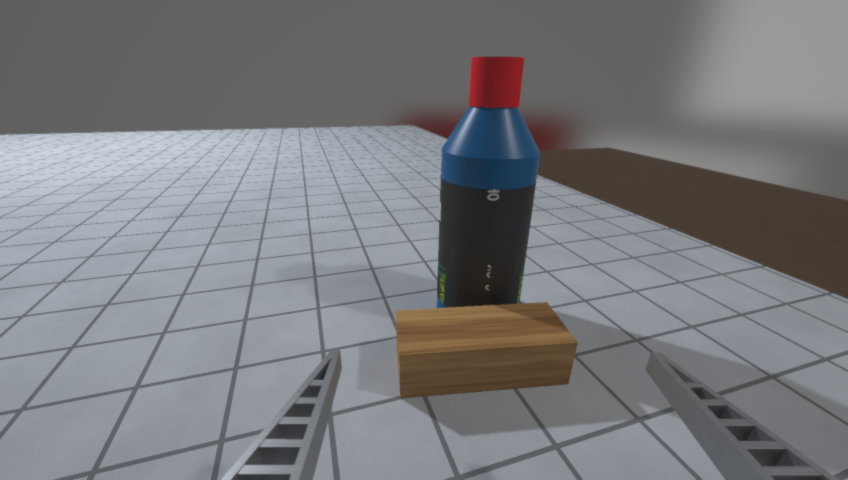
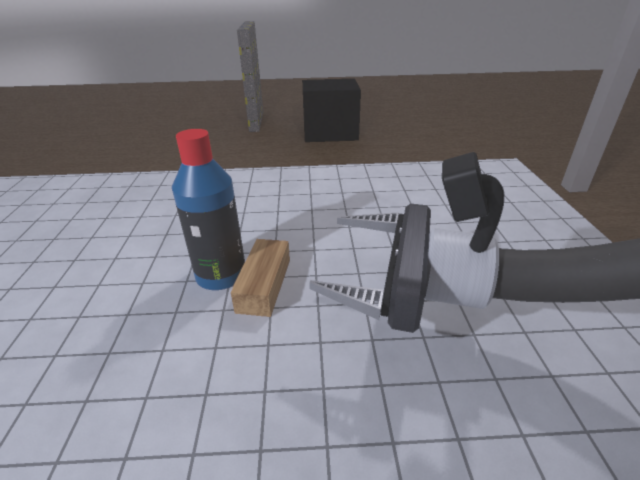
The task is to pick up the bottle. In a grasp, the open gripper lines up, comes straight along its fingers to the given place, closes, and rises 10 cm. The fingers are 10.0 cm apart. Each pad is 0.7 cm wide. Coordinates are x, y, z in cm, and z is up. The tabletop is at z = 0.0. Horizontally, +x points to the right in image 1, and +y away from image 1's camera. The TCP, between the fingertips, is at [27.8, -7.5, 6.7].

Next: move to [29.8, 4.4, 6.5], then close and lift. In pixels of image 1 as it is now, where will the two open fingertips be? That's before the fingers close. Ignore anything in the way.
[412, 229] and [571, 231]

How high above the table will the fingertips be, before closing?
6.5 cm

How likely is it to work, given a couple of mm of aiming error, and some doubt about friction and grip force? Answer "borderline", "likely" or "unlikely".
likely

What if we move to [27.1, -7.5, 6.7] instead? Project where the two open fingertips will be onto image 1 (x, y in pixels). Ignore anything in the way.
[317, 358] and [625, 360]
